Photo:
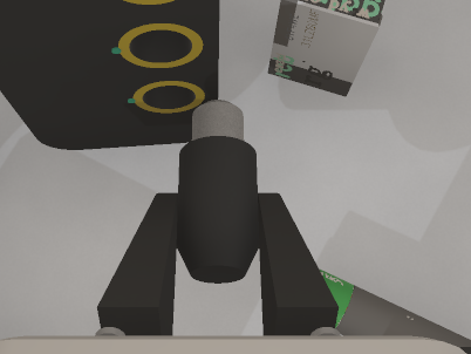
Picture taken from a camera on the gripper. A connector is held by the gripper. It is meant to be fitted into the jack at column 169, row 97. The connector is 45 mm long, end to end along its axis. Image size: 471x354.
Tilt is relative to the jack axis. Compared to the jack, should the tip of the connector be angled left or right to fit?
Left.
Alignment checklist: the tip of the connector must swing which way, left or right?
left
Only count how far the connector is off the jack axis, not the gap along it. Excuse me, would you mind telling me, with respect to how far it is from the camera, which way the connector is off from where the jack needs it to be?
Too far from the camera
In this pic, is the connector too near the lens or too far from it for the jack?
Too far
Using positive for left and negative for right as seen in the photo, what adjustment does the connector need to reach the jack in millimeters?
+12.4 mm
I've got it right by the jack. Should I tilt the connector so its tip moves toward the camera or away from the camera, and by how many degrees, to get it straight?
Tip toward the camera, 10°
